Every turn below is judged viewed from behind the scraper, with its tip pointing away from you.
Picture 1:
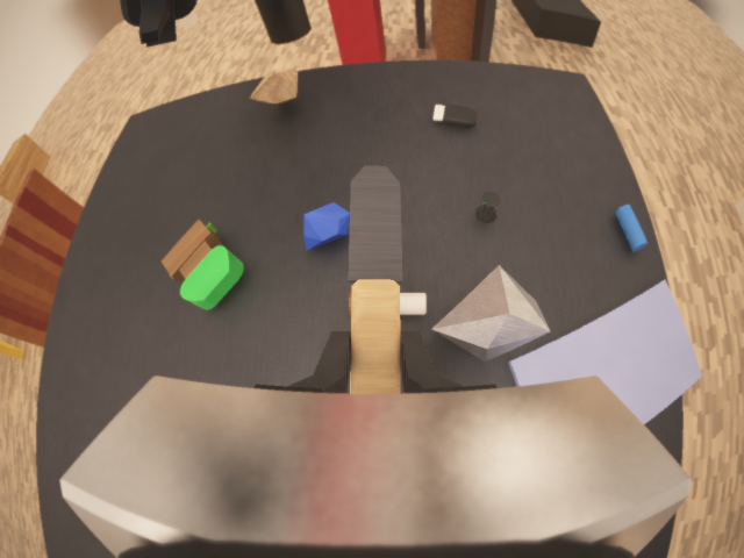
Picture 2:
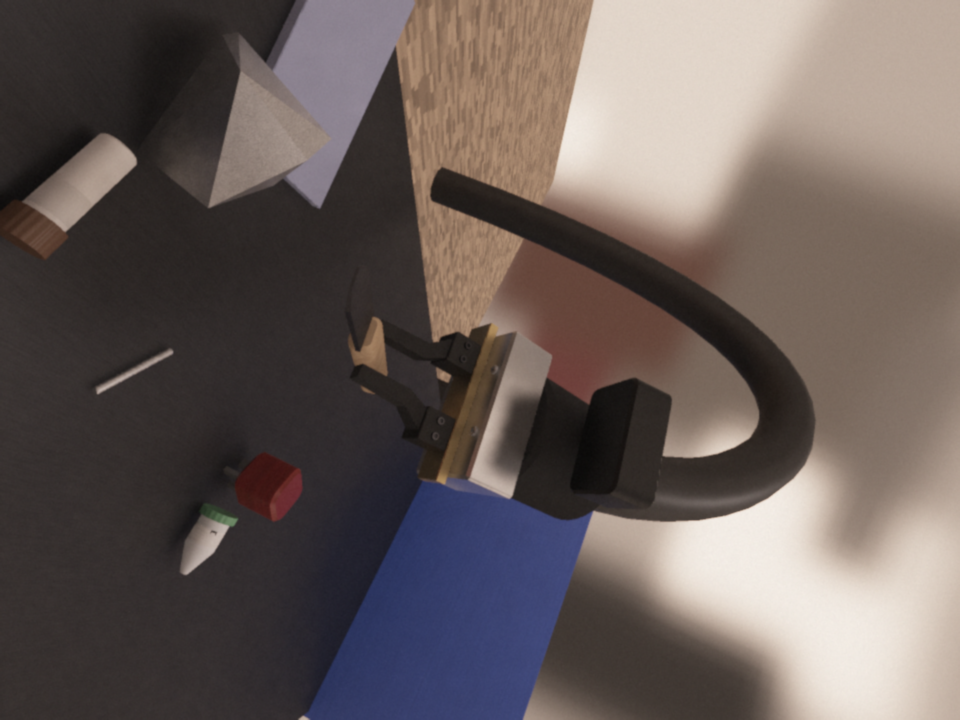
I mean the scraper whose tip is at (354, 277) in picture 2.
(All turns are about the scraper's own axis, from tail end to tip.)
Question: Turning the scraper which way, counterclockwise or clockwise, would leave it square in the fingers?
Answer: counterclockwise
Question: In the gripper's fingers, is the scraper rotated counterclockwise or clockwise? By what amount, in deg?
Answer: 5 degrees clockwise
